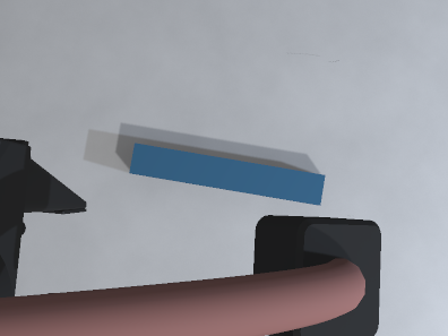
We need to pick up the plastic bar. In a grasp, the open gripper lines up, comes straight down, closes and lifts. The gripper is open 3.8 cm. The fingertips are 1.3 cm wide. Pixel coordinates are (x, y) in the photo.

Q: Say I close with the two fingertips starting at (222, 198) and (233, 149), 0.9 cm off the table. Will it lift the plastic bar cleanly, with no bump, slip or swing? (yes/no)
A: yes
